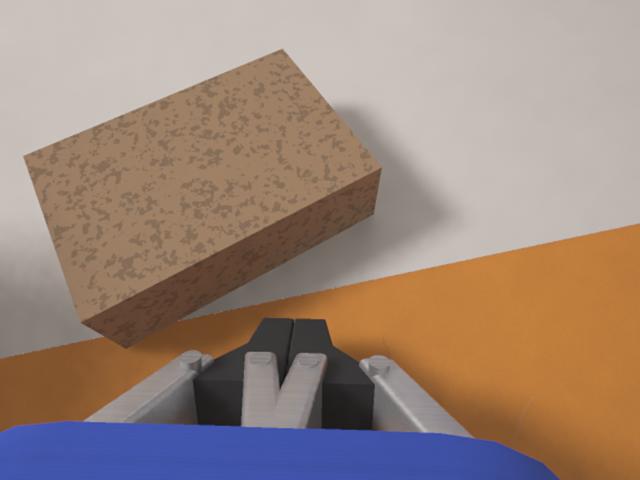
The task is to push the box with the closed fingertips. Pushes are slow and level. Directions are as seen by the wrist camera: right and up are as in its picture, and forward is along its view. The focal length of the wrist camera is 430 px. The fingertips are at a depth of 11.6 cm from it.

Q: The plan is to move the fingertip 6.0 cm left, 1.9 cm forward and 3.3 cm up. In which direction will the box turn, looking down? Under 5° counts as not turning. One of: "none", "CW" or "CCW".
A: CW

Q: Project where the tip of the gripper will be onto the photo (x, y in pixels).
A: (107, 227)

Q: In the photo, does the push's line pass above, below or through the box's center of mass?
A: Below it
